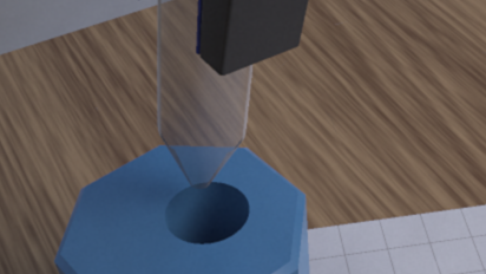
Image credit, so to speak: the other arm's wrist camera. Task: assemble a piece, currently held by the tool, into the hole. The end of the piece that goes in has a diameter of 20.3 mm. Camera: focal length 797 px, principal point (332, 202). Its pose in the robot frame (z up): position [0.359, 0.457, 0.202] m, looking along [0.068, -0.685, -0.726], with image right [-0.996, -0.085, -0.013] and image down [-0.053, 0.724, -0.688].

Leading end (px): (199, 181)
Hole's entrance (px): (207, 211)
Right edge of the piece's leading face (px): (209, 181)
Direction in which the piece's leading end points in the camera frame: [-0.16, 0.68, 0.72]
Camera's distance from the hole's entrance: 20.3 cm
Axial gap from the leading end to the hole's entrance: 6.6 mm
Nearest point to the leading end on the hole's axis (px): (203, 193)
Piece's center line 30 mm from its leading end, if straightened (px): (181, 86)
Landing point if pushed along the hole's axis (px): (202, 199)

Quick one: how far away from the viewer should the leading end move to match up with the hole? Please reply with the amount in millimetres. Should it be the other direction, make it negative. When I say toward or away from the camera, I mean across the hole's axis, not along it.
-4.5

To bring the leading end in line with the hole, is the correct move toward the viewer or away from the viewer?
Toward

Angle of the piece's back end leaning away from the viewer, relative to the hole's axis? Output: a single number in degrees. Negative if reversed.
-2.6

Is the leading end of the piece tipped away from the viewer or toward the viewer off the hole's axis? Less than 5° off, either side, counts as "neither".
neither

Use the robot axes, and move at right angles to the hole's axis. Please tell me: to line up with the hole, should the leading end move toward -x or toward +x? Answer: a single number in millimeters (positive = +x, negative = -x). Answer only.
-1.9

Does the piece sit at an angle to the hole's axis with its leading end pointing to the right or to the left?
Left

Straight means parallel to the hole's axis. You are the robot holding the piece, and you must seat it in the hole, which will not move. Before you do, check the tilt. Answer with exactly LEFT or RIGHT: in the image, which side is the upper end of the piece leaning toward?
RIGHT

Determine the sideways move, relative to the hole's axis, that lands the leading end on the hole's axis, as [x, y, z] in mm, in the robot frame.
[-1.9, 4.1, 0.0]

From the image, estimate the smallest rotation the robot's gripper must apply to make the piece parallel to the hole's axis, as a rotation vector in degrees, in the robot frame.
[-1, 10, 0]
